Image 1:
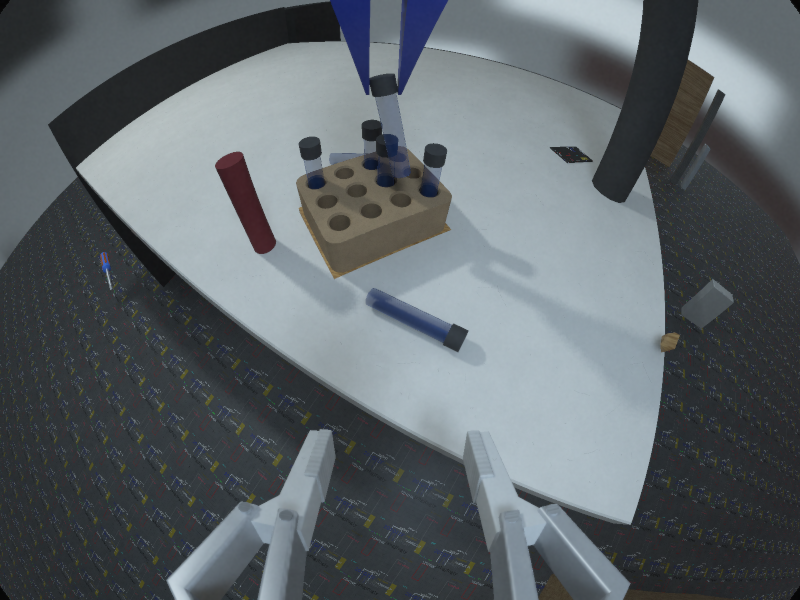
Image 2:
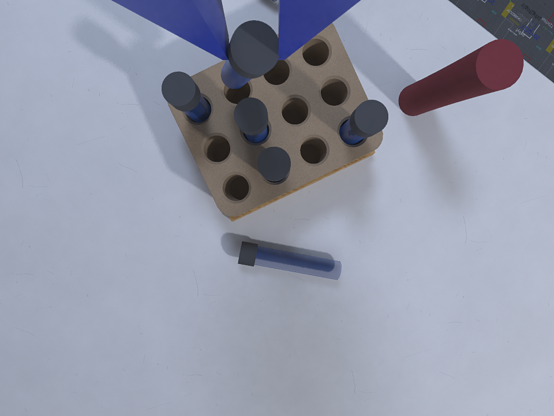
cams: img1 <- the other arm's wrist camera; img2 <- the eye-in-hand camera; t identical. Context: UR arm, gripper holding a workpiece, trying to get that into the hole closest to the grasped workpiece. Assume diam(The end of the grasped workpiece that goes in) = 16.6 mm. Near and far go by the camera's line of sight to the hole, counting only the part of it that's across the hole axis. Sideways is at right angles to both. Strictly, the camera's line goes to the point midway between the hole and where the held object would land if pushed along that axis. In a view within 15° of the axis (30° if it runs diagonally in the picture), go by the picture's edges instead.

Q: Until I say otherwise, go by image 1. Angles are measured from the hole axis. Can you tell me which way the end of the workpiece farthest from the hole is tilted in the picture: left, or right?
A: Left
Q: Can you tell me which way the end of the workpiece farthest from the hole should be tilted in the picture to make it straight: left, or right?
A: Right
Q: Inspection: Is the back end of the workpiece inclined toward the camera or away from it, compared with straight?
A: The back end is inclined 10° away from the camera.
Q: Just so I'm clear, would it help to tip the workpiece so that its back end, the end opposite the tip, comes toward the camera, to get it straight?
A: Yes
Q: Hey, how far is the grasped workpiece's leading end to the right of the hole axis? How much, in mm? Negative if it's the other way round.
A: -2
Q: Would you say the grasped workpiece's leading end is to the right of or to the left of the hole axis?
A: Left
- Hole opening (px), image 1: (401, 198)
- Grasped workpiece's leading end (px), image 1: (401, 174)
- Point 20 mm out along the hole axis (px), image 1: (402, 183)
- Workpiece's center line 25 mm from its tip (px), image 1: (396, 149)
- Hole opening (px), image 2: (236, 89)
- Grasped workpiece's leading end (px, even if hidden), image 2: (233, 75)
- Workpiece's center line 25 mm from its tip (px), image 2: (238, 70)
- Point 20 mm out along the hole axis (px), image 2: (233, 81)
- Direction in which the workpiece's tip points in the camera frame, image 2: [-0.21, -0.23, 0.95]
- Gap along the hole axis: 31 mm
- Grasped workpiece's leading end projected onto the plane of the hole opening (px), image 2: (239, 89)
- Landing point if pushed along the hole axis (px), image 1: (399, 198)
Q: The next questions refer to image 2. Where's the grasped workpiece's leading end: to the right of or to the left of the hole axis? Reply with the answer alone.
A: Right
